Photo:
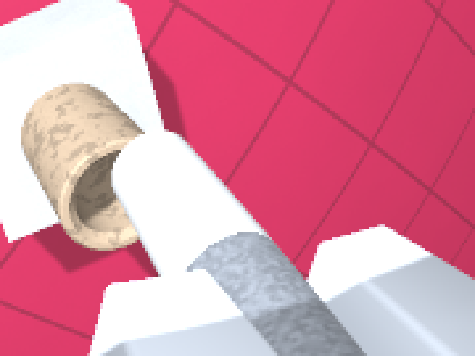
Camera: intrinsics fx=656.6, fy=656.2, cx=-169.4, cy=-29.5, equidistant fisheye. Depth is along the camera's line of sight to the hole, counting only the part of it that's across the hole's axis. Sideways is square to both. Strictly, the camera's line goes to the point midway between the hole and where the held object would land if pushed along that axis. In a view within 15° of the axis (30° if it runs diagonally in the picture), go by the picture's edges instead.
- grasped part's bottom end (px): (152, 169)
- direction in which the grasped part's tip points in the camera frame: [0.13, -0.15, 0.98]
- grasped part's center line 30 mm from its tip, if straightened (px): (280, 314)
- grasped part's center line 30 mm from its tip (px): (255, 321)
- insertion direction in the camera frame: [0.05, -0.14, 0.99]
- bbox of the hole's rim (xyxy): [77, 156, 160, 236]
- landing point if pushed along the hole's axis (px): (129, 145)
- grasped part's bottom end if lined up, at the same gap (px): (140, 225)
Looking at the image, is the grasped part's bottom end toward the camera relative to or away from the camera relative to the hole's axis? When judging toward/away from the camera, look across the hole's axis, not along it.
toward
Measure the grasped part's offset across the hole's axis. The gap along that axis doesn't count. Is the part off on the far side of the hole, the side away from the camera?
No
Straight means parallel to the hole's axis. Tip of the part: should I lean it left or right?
Left.
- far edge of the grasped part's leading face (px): (172, 195)
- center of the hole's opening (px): (119, 197)
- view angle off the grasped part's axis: 33°
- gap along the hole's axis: 8 mm
